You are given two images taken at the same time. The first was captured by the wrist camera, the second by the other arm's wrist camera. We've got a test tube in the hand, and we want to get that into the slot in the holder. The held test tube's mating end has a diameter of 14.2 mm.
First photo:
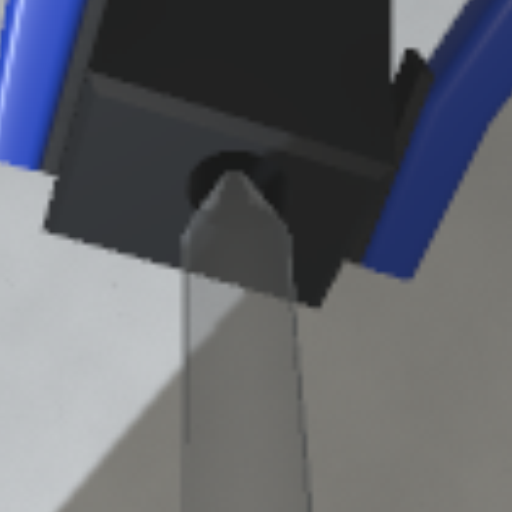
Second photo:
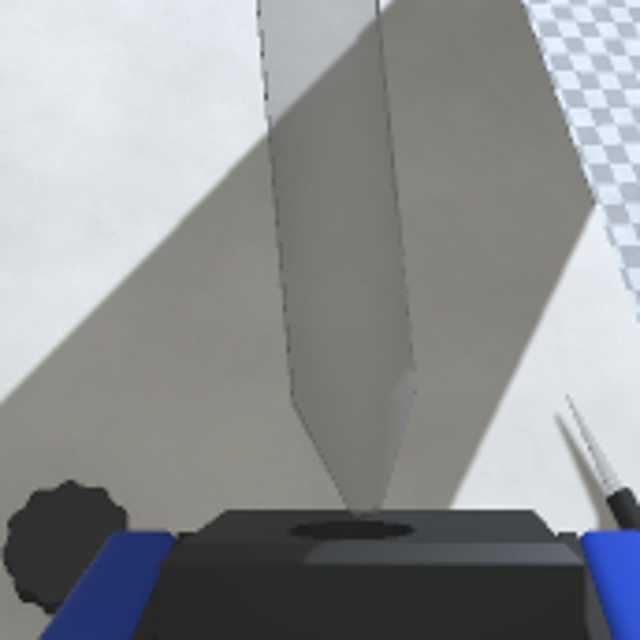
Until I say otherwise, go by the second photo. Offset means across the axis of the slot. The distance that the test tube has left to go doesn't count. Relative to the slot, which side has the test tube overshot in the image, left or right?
Right

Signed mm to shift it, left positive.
1.5 mm

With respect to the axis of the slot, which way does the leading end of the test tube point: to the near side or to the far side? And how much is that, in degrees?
1° to the far side

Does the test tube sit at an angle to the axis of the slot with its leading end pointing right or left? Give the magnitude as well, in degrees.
6° right

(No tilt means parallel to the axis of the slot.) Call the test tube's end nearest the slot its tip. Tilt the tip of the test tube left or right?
Left

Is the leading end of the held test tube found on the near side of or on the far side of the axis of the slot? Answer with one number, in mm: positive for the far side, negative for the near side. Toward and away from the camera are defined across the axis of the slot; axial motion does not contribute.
-3.9
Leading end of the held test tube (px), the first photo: [233, 180]
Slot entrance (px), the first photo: [238, 192]
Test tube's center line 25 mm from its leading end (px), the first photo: [239, 308]
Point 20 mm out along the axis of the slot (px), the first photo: [227, 289]
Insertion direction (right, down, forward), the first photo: [0.05, -0.71, 0.70]
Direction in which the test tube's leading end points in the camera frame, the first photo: [-0.05, -0.71, 0.70]
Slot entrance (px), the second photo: [351, 529]
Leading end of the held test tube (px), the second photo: [365, 511]
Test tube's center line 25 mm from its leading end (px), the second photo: [344, 289]
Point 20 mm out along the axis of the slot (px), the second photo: [352, 356]
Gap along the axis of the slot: 2.6 mm
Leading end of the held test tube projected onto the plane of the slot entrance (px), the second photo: [364, 534]
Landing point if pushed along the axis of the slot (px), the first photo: [235, 169]

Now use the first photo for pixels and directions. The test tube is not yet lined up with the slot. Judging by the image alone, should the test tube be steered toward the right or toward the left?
Toward the right

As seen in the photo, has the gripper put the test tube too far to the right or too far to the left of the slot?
It has put it too far to the left.
